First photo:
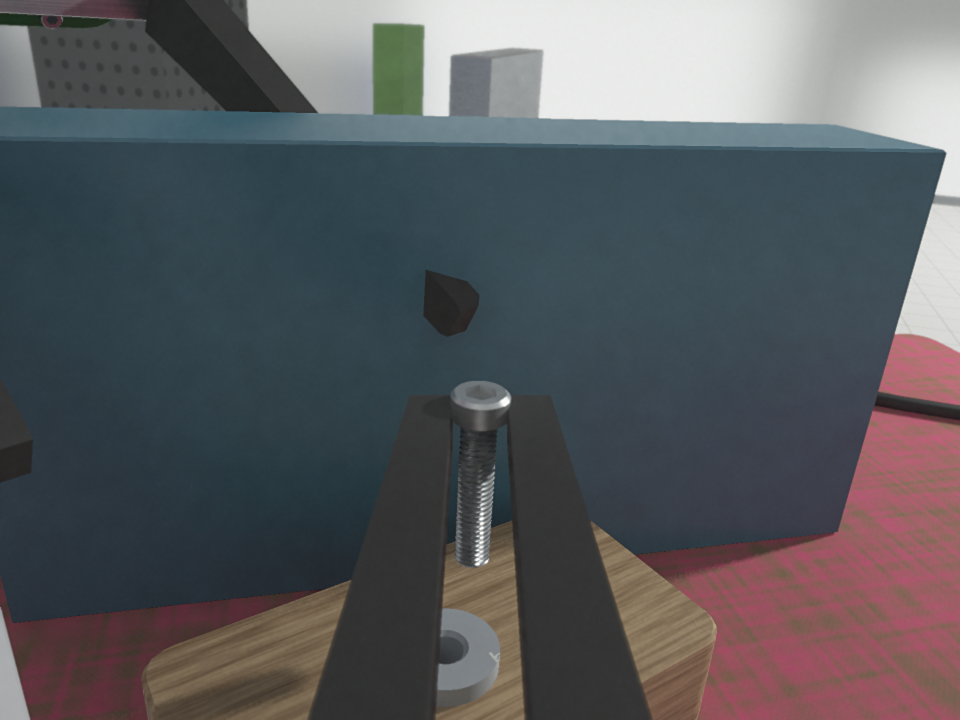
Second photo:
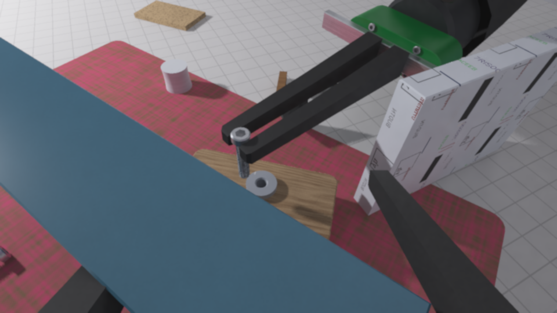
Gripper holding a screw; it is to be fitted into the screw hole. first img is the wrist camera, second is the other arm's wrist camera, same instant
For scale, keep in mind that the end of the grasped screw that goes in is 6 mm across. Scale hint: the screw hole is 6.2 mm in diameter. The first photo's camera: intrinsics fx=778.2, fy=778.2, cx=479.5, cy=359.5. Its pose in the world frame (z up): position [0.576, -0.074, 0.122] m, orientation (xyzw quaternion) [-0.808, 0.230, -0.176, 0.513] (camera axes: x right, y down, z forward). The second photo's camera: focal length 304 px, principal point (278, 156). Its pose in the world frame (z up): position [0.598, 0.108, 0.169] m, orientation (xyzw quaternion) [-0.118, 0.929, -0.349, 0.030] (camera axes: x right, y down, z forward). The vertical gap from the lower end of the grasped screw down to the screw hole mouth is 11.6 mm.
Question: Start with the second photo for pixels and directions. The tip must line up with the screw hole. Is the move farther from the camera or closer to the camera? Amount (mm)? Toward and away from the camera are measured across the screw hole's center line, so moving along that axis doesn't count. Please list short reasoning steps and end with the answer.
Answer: The second photo: tip at (244, 174), screw hole at (261, 182)
The first photo: tip at (471, 557), screw hole at (445, 646)
Let g be the gap along the axis, d the offset away from the second photo's camera, and s the offset to the right in the second photo
s ≈ -9.2 mm
In the second photo it looks 4.8 mm out along the axis: 0.59 g + 0.81 d + 0.04 s = 4.8
In the first photo it looks 14.3 mm out along the axis: 0.71 g - 0.42 d - 0.56 s = 14.3
Solving: g = 11.6 mm, d = -2.1 mm
Answer: farther, 2.1 mm
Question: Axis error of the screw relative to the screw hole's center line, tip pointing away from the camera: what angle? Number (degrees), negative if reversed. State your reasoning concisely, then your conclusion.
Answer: If it were straight, the screw would be seen about 38° from end-on
It's seen about 38° from end-on
Its back end leans 38 - 38 = 0°
Answer: 0
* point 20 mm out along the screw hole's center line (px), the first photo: (449, 549)
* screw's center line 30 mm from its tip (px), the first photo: (480, 401)
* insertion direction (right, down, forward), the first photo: [-0.05, 0.91, 0.41]
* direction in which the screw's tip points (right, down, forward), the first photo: [-0.05, 0.91, 0.41]
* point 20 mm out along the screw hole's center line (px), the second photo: (260, 160)
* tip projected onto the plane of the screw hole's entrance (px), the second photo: (245, 186)
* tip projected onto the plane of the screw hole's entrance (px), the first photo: (469, 610)
